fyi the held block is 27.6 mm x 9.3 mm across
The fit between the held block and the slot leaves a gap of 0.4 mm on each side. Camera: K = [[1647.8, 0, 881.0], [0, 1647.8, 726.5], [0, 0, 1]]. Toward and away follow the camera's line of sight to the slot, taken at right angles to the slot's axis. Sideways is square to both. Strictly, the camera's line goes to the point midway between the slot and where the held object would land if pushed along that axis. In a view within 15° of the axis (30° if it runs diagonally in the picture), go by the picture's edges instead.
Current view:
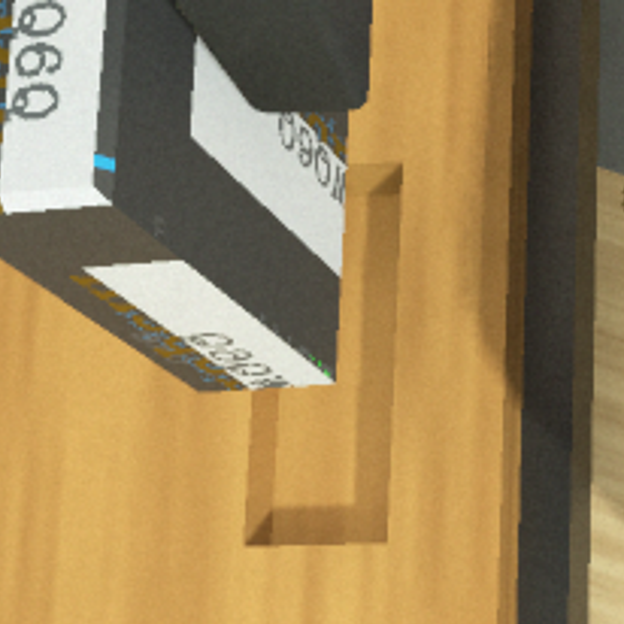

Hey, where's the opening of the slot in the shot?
(324, 350)
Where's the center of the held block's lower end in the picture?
(283, 193)
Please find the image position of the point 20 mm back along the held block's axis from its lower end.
(99, 13)
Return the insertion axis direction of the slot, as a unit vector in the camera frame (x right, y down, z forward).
[0.04, 0.17, 0.98]
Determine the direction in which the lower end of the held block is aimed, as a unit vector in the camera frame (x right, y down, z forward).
[0.14, 0.17, 0.98]
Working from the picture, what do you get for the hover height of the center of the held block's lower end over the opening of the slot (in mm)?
8.5 mm
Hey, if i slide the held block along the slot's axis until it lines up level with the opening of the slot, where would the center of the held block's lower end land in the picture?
(330, 252)
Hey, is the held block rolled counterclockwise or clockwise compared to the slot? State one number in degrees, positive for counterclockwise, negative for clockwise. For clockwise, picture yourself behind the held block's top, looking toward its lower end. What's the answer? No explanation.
0
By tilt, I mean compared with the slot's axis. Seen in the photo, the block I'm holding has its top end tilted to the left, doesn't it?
Yes
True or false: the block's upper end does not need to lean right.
false
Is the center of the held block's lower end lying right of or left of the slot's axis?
Right
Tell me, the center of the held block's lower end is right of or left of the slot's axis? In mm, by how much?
Right, 4.8 mm
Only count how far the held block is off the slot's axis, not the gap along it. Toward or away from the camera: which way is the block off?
Away from the camera
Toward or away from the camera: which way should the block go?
Toward the camera
